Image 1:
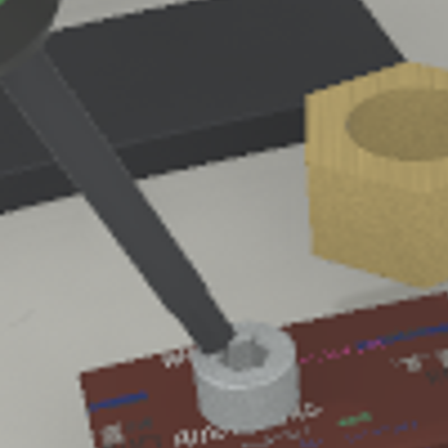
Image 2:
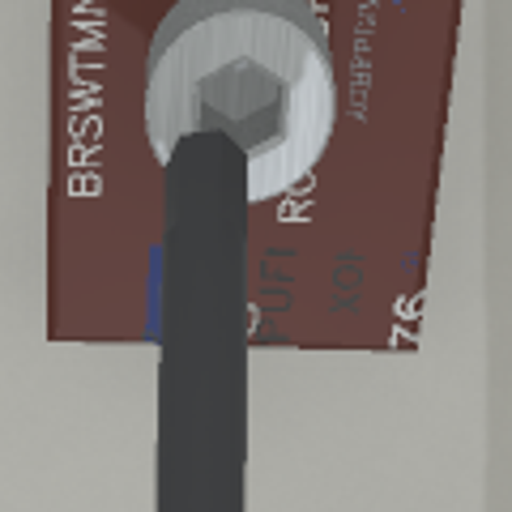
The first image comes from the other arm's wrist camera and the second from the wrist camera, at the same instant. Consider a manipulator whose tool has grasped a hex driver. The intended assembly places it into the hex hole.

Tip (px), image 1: x=217, y=340
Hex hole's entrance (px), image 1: x=243, y=352
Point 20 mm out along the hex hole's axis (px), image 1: x=230, y=244
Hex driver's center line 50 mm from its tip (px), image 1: x=44, y=98
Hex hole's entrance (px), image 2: x=240, y=112
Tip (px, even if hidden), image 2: x=206, y=157
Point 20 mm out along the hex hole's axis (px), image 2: x=245, y=211
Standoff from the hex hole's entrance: 1.1 mm
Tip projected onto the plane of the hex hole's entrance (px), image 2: x=205, y=152
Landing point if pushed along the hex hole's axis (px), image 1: x=218, y=346
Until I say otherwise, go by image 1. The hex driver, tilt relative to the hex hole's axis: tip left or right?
Right
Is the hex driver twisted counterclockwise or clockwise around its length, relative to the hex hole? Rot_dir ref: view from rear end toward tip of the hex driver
Clockwise
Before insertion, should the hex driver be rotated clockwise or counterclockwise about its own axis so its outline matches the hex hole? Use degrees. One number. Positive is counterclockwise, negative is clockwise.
17.6
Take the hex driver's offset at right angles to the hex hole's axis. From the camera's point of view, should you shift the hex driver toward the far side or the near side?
The near side
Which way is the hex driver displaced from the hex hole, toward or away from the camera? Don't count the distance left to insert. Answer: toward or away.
away
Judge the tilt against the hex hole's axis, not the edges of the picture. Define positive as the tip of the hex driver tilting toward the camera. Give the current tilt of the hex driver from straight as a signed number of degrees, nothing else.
-3.1
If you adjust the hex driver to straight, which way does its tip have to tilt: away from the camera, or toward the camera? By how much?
Toward the camera, 3.1 degrees
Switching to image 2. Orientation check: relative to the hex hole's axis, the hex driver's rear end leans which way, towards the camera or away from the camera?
Away
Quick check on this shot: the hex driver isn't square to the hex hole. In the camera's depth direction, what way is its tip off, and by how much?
Toward the camera, 20.9°
